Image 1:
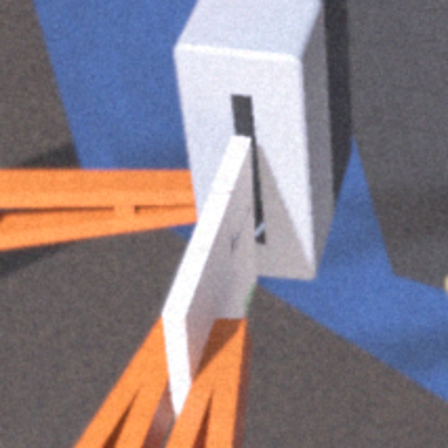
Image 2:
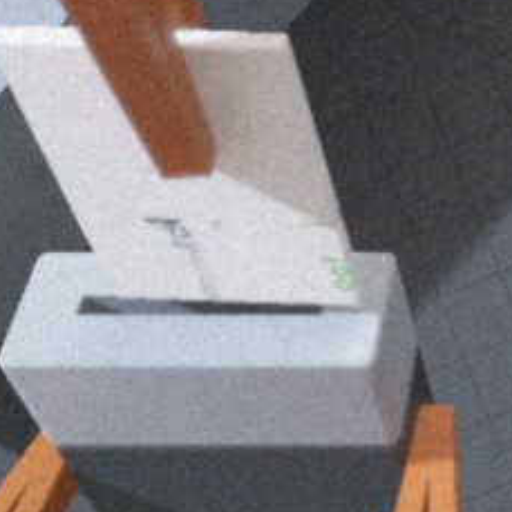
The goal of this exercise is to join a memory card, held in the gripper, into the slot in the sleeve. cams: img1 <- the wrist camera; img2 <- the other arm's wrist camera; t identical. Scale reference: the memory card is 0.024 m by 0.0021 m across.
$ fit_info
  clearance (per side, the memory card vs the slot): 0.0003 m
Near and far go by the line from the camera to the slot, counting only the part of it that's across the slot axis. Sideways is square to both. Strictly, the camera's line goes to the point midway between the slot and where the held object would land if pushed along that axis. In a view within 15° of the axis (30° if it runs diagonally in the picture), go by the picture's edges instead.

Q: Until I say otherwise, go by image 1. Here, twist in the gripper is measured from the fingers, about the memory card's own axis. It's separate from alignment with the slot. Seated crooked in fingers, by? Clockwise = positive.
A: +8.4°

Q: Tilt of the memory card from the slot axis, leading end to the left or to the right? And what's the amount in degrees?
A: Left, 0.6°

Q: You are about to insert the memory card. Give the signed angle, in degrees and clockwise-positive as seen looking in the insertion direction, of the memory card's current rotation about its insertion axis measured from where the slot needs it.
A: +2.5°

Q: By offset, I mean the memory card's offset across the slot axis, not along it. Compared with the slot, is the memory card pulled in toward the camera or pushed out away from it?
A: Pushed out

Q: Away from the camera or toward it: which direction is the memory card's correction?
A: Toward the camera.
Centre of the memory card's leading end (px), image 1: (245, 210)
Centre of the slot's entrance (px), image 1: (249, 172)
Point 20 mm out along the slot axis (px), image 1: (209, 277)
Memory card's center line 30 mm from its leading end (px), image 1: (185, 379)
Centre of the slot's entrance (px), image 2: (201, 305)
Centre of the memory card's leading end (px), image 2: (240, 294)
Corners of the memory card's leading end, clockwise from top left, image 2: (124, 282), (363, 290), (359, 306), (117, 298)
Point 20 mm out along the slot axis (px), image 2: (136, 161)
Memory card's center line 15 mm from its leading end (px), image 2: (197, 185)
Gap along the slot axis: 2.1 mm
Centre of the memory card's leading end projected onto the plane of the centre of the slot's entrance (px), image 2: (246, 307)
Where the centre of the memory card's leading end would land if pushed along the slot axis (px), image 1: (249, 199)
